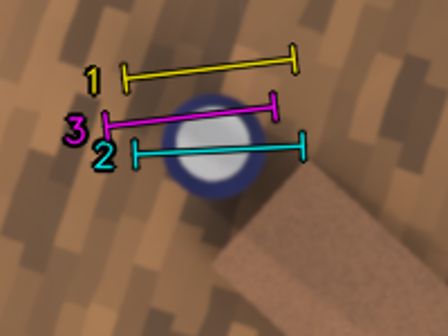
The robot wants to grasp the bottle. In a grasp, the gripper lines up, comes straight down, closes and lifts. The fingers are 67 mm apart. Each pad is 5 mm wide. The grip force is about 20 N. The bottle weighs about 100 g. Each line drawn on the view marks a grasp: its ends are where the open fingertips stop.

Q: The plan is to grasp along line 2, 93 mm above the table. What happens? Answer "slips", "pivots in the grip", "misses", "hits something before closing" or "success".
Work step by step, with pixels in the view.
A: Open fingertips: [135, 154] and [302, 146]
Way in: clear.
The fingers overlap it by 24 mm from their tips.
Width at the pads: 31 mm
Once gripped, the pads press on it about 25° from head-on.
Weight: about 100 g
Center of mass: [214, 148], 2 mm horizontally from the middle of where it's gripped
The pads can hold that.
Answer: success
